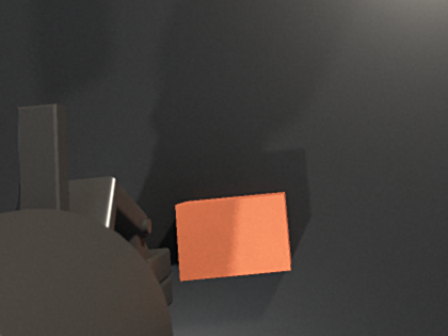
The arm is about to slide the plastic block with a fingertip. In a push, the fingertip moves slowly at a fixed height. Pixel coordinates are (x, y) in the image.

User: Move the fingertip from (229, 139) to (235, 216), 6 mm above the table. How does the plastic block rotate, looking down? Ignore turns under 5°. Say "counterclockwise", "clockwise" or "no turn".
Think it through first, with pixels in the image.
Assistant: In the image, it goes mostly down.
The center of mass is at (235, 233).
The push's line passes through the center of mass.
Pushing down, through the center of mass, slides it with almost no turn.
Answer: no turn
